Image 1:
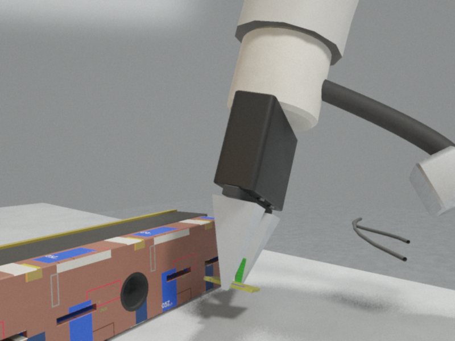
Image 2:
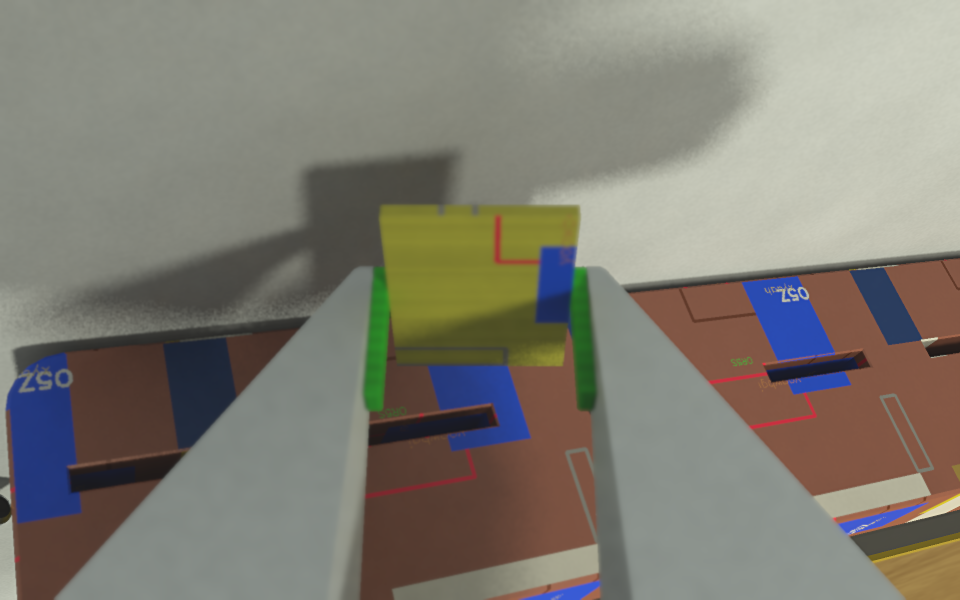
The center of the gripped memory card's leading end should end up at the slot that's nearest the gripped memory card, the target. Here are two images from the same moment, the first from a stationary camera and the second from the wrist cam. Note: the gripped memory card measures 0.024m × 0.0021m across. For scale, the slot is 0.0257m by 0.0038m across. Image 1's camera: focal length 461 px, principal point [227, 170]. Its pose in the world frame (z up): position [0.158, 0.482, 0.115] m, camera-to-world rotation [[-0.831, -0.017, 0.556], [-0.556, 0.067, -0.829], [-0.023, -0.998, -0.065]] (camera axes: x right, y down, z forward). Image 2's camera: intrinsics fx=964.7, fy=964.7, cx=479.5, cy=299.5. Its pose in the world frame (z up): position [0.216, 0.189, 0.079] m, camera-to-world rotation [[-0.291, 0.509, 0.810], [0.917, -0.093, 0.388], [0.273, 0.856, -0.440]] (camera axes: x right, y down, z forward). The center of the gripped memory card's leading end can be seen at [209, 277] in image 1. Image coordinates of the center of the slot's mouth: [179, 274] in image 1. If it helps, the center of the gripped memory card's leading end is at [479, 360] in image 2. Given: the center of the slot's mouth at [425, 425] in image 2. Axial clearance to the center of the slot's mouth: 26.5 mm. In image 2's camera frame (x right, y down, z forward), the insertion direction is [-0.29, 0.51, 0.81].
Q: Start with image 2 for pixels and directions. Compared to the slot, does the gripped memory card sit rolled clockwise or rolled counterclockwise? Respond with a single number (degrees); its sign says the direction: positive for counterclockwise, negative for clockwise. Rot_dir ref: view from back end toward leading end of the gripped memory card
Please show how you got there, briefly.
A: Across its leading end, its midline runs from [397, 360] to [562, 360]
Matched to the slot, that would run from [400, 381] to [557, 340]
So it's rolled about 17° clockwise
Answer: -17

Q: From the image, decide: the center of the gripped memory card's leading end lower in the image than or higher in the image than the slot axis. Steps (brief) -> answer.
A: Leading end at [479, 360], slot at [425, 425]
Gap along the axis ≈ 26.5 mm
Pushed straight in, it lands at [434, 433]
Its miss has a component of 6.6 px down in the image
Scale that way ≈ 5.46 px/mm
Offset = 6.6 / 5.46 = 1.2 mm
Answer: Lower

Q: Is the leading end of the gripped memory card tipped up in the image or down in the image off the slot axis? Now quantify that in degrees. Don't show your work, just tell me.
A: Down, 6 degrees
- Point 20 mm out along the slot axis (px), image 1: [202, 278]
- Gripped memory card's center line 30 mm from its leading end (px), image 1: [253, 289]
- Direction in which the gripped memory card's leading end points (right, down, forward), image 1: [-0.93, -0.18, 0.31]
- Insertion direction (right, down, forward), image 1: [-0.83, -0.02, 0.56]
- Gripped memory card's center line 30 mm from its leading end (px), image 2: [479, 221]
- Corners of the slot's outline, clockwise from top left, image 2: [348, 426], [491, 404], [498, 424], [353, 447]
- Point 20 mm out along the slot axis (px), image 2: [457, 372]
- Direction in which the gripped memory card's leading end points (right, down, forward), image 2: [0.00, 0.61, 0.79]
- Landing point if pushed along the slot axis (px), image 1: [178, 272]

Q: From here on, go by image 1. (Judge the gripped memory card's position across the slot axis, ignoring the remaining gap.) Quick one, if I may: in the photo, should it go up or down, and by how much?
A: Down, 1.1 mm

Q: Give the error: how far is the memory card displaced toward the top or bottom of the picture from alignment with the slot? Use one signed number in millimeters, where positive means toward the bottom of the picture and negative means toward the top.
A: -1.1 mm
